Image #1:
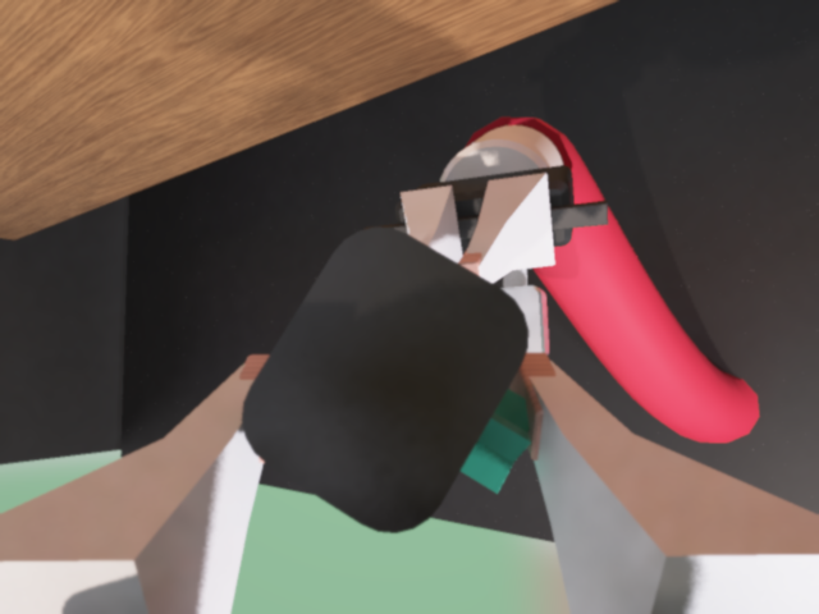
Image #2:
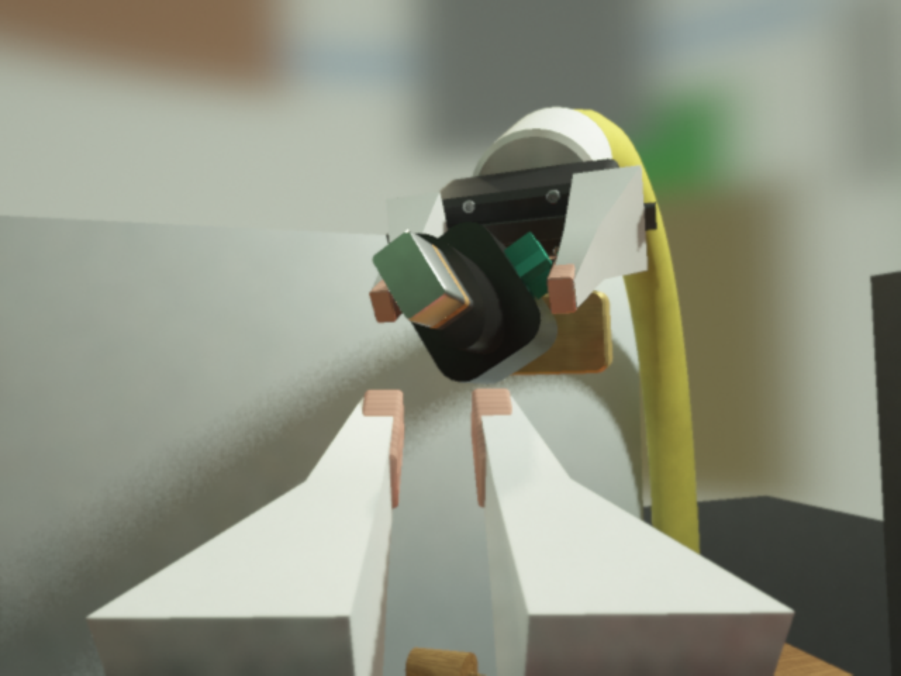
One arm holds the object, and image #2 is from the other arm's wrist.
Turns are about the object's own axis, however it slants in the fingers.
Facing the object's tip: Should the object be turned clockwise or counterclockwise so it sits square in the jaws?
clockwise
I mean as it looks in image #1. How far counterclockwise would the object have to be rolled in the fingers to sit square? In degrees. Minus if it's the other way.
32
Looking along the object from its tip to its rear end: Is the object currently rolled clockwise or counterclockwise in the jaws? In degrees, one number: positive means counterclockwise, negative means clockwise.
32
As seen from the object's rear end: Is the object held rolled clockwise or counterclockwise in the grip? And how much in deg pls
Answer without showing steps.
32 deg clockwise
